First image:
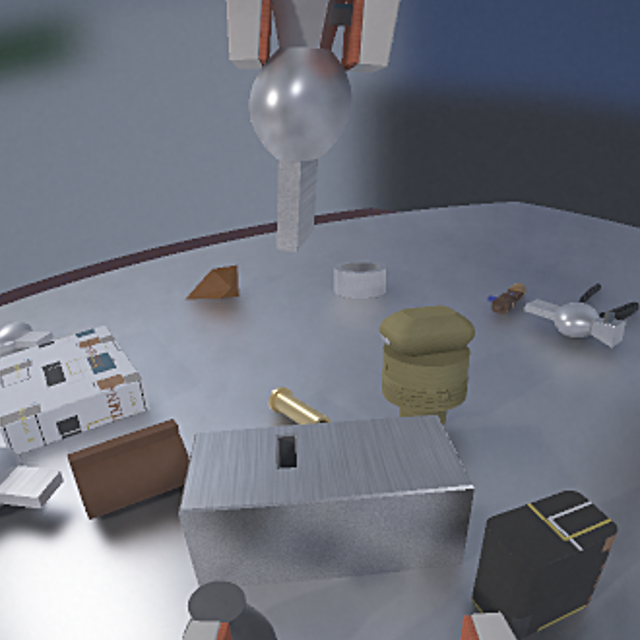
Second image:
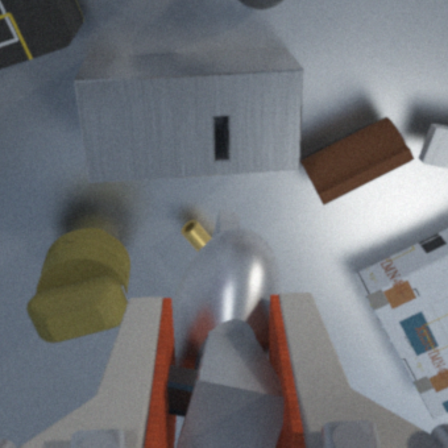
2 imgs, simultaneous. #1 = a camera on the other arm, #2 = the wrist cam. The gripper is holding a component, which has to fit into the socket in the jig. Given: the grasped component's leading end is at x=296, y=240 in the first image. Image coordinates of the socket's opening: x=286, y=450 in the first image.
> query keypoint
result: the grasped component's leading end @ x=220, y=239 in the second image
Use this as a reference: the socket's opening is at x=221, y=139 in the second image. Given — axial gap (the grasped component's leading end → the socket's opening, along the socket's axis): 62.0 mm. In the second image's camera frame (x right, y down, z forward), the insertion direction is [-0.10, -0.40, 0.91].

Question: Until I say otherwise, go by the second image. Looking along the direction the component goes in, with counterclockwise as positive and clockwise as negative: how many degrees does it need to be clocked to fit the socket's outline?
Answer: 17°
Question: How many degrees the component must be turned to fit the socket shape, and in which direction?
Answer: 17° counterclockwise
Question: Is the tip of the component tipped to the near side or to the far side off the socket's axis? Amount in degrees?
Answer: 9° to the far side
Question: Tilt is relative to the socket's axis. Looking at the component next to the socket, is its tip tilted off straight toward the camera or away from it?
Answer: Its tip is tilted off away from the camera.
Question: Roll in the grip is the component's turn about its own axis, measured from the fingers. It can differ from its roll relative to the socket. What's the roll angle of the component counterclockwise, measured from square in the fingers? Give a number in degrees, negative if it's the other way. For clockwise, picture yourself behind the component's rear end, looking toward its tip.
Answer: -16
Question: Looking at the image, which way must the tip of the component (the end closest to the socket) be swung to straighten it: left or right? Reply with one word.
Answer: left
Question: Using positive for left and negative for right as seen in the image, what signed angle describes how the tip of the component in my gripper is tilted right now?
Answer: -3°
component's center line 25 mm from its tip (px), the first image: x=300, y=144
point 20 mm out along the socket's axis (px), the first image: x=281, y=390
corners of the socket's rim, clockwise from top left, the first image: x=277, y=435, x=294, y=434, x=297, y=466, x=278, y=467
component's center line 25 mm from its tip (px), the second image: x=222, y=291
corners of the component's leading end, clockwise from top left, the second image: x=219, y=208, x=237, y=213, x=221, y=268, x=204, y=264
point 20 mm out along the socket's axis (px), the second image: x=227, y=164
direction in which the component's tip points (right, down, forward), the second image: [-0.02, -0.27, 0.96]
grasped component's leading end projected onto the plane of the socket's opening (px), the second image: x=204, y=141
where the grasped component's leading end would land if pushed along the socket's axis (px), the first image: x=308, y=447
